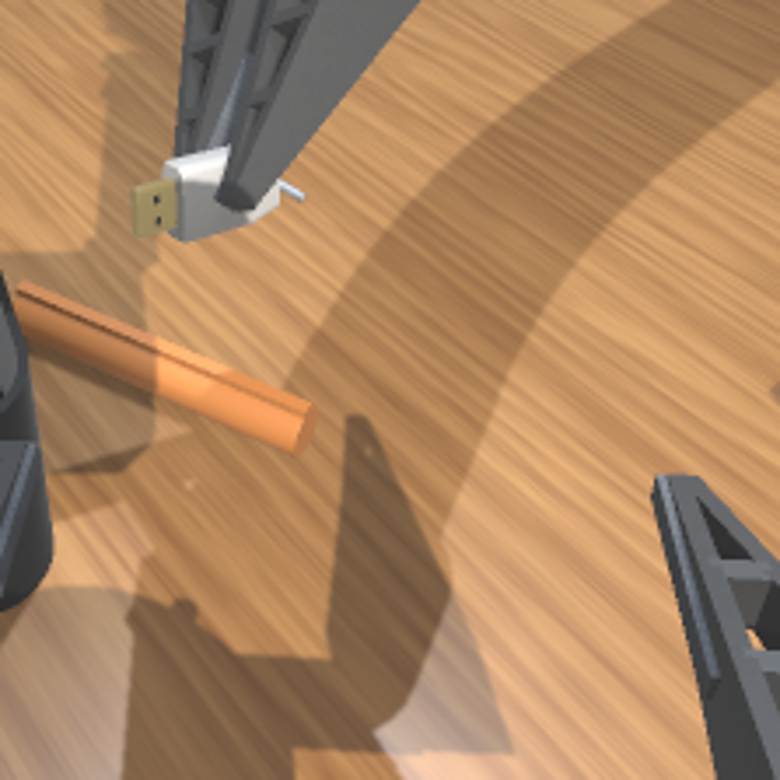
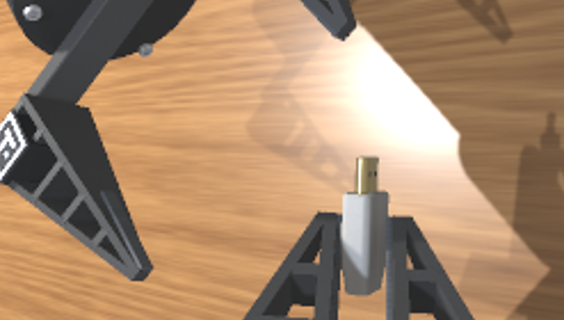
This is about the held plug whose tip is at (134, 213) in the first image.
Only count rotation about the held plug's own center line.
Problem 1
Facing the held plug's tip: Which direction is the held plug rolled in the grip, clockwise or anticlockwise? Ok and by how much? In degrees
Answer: 20 deg clockwise
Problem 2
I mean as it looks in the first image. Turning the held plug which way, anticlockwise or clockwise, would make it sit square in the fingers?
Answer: anticlockwise
